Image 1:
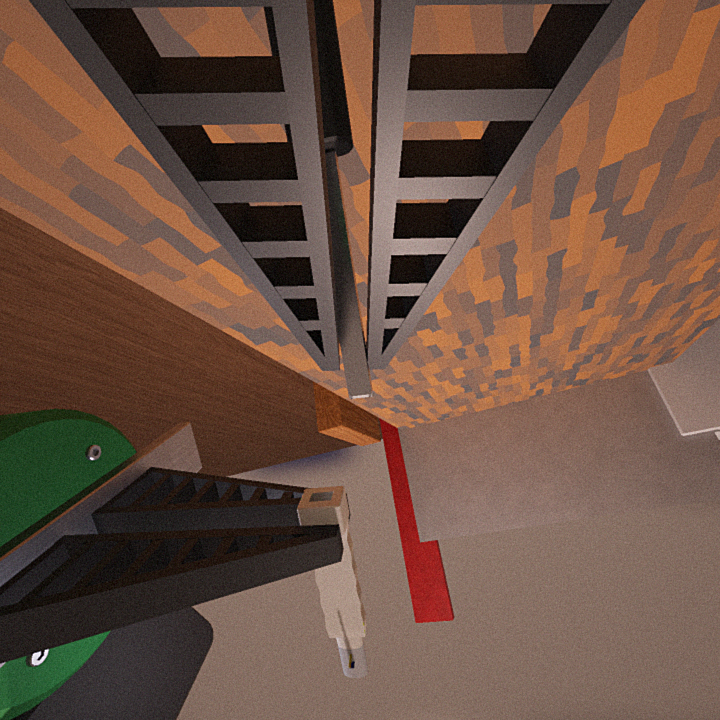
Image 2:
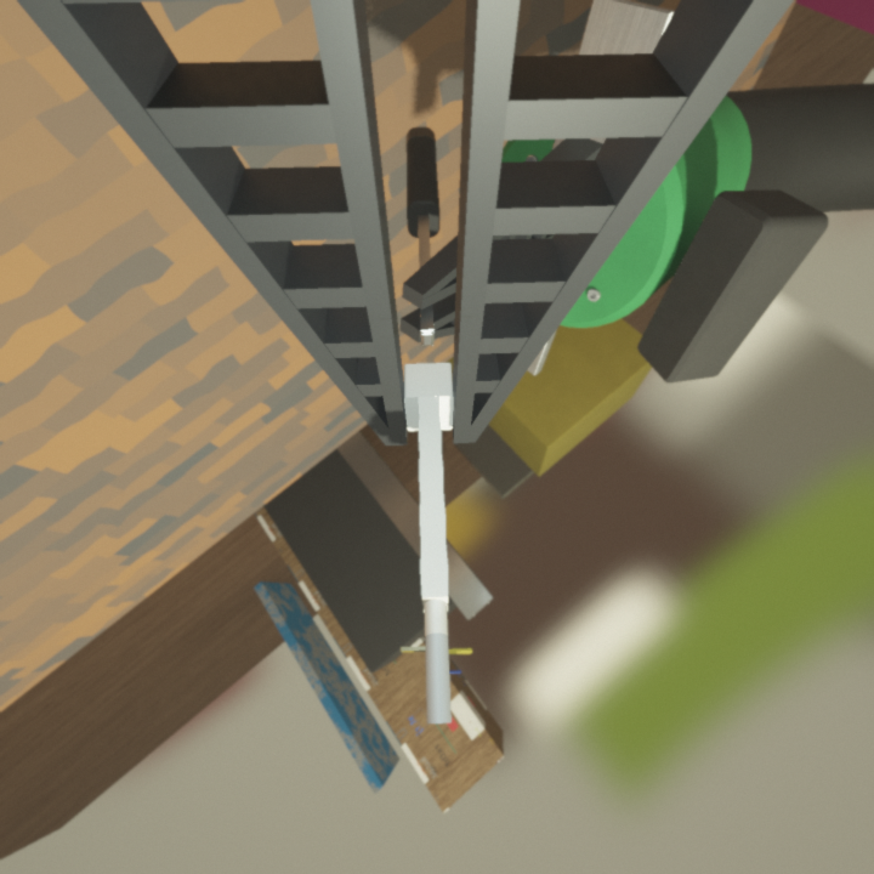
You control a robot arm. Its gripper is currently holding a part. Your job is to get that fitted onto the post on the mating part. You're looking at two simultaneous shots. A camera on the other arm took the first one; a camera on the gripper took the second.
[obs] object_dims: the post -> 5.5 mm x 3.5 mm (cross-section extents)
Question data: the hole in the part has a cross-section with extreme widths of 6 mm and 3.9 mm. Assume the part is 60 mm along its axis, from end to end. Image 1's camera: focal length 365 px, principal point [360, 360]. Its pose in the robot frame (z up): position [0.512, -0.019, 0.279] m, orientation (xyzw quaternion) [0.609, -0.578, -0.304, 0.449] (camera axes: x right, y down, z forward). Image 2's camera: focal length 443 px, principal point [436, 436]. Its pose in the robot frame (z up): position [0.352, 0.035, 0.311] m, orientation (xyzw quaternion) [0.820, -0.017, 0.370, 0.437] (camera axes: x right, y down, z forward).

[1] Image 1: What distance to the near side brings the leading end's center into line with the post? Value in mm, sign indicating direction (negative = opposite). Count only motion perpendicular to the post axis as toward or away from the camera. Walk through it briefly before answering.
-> Image 1: leading end at [321, 496], post at [361, 396]
Image 2: leading end at [428, 380], post at [427, 339]
Let g be the gap along the axis, d the offset away from image 1's camera, and s the offset to the right in image 1
s ≈ -14.3 mm
In image 1 it looks 24.3 mm out along the axis: 0.95 g - 0.31 d - 0.03 s = 24.3
In image 2 it looks -0.1 mm across the axis (right is positive): -0.97 d - 0.23 s = -0.1
Solving: g = 26.3 mm, d = 3.5 mm
=> 3.5
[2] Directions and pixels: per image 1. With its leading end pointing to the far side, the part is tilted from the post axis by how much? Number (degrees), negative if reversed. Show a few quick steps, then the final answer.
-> Leading end at [321, 496]
50 mm back along its center line: [351, 646]
If it were straight, that would be at [350, 647]
The difference has a component of 0.1 px to the far side
At about 3.3 px/mm, that's 0.1 / 3.3 = 0.0 mm
Its rear end leans asin(0.0 / 50) = 0° that way
=> 0
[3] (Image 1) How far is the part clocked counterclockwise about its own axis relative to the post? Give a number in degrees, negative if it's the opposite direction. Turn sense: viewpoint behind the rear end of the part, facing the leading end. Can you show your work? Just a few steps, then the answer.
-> Across its leading end, its midline runs from [300, 498] to [342, 494]
Matched to the post, that would run from [300, 498] to [342, 494]
So it's rolled about 0°
=> 0
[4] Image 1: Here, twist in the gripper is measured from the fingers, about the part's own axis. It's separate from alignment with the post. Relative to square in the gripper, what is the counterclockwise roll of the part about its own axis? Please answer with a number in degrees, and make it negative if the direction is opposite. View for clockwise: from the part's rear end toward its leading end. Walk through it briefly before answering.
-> Across its leading end, its midline runs from [300, 498] to [342, 494]
Square in the fingers, that would run from [300, 498] to [342, 494]
So it's rolled about 0°
=> 0
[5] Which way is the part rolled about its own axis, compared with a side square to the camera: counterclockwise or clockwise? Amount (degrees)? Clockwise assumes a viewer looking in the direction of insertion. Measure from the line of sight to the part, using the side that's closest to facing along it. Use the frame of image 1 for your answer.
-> Counterclockwise, 18 degrees
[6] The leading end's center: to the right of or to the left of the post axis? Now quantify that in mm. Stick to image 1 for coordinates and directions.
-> Left, 14.3 mm
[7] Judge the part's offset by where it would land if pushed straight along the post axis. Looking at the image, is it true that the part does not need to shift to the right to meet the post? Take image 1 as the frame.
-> No
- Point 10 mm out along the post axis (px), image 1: [367, 434]
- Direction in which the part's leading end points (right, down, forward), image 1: [-0.15, -0.96, -0.22]
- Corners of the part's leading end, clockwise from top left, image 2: [404, 363], [451, 361], [450, 396], [407, 398]
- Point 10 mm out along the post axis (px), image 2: [428, 368]
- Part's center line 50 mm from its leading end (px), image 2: [436, 645]
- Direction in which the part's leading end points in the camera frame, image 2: [-0.04, -0.84, 0.53]
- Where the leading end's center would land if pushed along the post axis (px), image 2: [425, 295]
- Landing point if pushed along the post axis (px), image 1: [302, 402]
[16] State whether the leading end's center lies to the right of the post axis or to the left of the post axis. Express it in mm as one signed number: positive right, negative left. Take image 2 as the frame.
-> -0.1
